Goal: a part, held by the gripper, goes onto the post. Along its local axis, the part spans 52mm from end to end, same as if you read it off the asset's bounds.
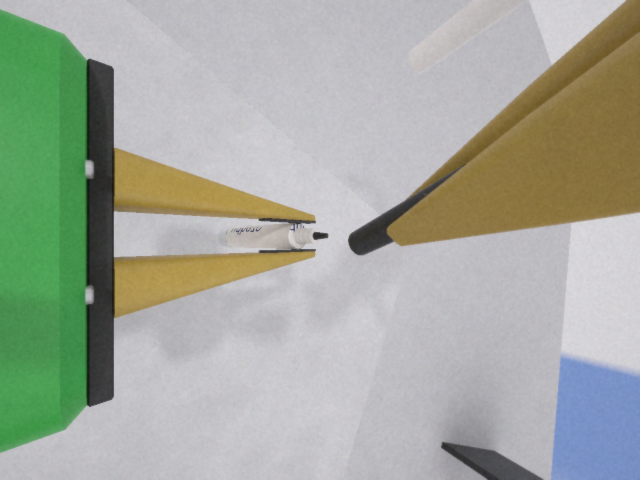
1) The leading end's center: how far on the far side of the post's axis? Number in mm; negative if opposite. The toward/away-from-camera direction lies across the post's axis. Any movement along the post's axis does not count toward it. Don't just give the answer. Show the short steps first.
Leading end at (358, 243), post at (327, 235)
Gap along the axis ≈ 18.9 mm
Pushed straight on, it lands at (324, 243)
Its miss has a component of 2.7 px nearer to the camera
Scale that way ≈ 1.22 px/mm
Offset = 2.7 / 1.22 = 2.2 mm
Answer: -2.2
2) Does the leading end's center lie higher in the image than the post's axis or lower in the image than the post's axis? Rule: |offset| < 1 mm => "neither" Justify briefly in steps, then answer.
Leading end at (358, 243), post at (327, 235)
Gap along the axis ≈ 18.9 mm
Pushed straight on, it lands at (324, 243)
Its miss has a component of 7.5 px toward the bottom of the picture
Scale that way ≈ 2.03 px/mm
Offset = 7.5 / 2.03 = 3.7 mm
Answer: Lower
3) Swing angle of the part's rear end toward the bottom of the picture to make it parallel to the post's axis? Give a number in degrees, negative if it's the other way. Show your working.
Leading end at (358, 243)
10 mm back along its center line: (373, 235)
If it were straight, that would be at (379, 243)
The difference has a component of 7.9 px toward the top of the picture
At about 2.42 px/mm, that's 7.9 / 2.42 = 3.3 mm
Its rear end leans asin(3.3 / 10) = 19° that way, so its leading end points toward the bottom of the picture
Answer: +19
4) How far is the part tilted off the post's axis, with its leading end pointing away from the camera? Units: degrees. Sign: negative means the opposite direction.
+22
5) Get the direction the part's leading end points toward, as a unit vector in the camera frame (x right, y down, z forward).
[-0.48, 0.33, 0.82]
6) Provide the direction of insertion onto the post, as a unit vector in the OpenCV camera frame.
[-0.79, 0.00, 0.62]
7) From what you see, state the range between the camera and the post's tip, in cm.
12.2 cm
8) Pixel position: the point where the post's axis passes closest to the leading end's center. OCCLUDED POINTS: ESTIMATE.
(360, 235)
